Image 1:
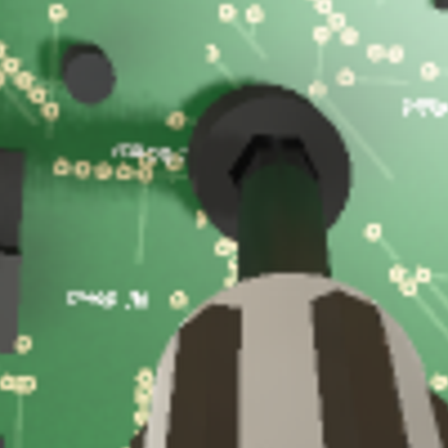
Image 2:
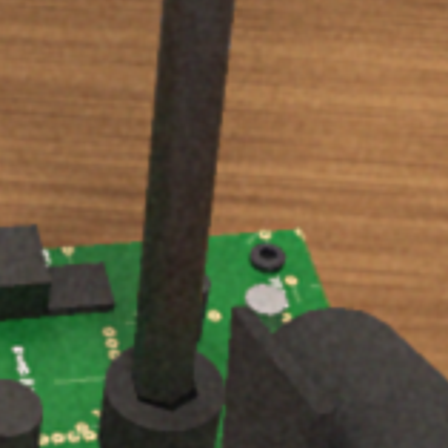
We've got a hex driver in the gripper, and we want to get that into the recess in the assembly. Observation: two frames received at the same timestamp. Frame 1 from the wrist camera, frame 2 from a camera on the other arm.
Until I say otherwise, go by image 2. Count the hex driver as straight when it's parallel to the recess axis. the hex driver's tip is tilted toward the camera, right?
yes
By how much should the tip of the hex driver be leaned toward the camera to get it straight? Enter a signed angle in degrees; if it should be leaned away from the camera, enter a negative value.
-5°
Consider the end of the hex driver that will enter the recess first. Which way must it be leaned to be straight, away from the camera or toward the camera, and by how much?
Away from the camera, 5°
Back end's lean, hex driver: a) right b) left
b
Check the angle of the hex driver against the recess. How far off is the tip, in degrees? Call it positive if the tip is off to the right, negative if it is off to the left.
+3°
